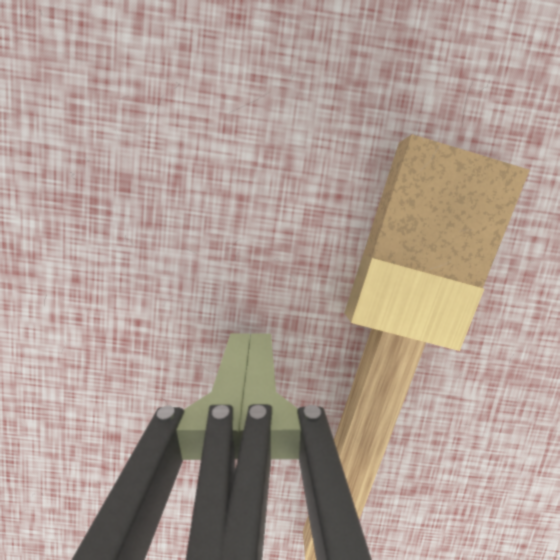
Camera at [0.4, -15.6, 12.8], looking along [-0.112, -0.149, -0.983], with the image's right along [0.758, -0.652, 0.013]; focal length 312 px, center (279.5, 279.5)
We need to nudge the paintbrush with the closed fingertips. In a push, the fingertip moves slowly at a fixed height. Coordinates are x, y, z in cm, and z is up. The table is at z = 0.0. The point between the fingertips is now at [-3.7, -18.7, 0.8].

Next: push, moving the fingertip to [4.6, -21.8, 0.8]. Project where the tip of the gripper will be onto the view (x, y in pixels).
[461, 270]

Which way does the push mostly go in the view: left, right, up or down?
right

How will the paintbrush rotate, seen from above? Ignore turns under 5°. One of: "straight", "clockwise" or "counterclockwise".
clockwise

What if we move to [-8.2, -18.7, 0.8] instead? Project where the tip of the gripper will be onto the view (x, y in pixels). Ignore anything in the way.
[171, 411]
